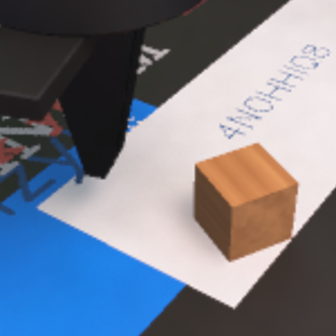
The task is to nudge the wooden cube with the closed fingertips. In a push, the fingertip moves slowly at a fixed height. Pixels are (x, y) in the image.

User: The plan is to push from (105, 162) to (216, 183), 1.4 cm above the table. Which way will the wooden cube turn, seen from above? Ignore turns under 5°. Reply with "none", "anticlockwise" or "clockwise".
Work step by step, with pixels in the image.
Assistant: In the image, it goes mostly right.
The center of mass is at (243, 201). Projected to the push's height, it's at (244, 189).
The push's line passes through the center of mass.
Pushing right, through the center of mass, slides it with almost no turn.
Answer: none
